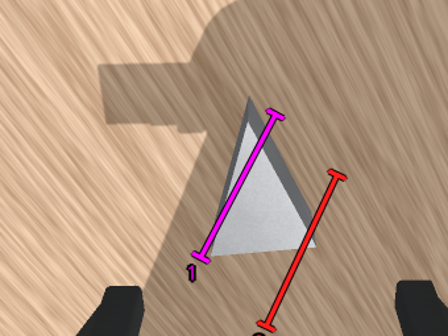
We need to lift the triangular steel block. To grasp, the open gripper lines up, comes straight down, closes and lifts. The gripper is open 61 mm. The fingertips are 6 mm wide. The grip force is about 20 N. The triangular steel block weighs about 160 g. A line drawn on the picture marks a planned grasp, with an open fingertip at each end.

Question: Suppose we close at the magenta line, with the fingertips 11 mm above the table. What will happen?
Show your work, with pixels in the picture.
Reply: Open fingertips: (200, 257) and (275, 114)
Way in: clear.
The fingers overlap it by 13 mm from their tips.
Width at the pads: 43 mm
Once gripped, the pads press on it about 15° from head-on.
Weight: about 160 g
Center of mass: (258, 194), 8 mm horizontally from the middle of where it's gripped
The pads can hold that.
Answer: It's held firmly, and lifts cleanly.
